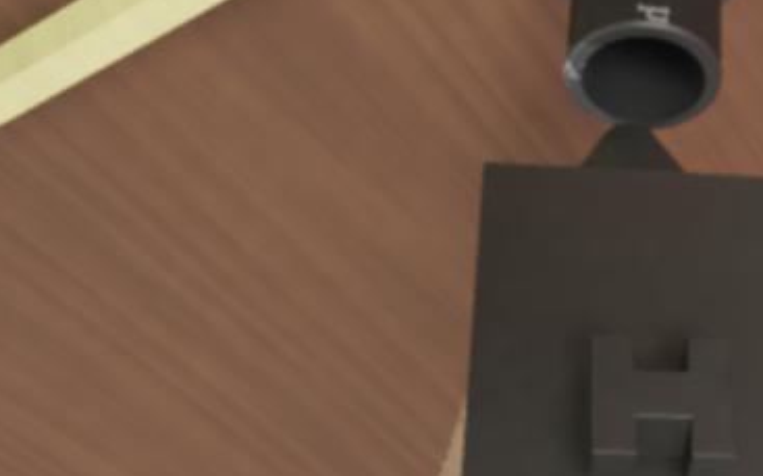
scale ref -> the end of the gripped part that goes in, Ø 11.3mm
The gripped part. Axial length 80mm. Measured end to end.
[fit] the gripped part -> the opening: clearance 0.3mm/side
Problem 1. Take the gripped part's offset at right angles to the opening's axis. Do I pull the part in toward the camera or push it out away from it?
Pull it in toward the camera, 7.7 mm.

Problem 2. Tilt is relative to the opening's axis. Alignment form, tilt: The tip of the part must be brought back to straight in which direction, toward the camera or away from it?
The tip must be brought back 1.9° toward the camera.

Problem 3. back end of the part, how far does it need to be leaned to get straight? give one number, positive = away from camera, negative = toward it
+1.9°

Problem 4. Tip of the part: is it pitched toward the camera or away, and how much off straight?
Away, 1.9°

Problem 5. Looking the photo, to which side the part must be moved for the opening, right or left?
Right

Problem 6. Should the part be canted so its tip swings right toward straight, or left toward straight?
Right

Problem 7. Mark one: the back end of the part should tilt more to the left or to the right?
left

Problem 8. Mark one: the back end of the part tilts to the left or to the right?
right
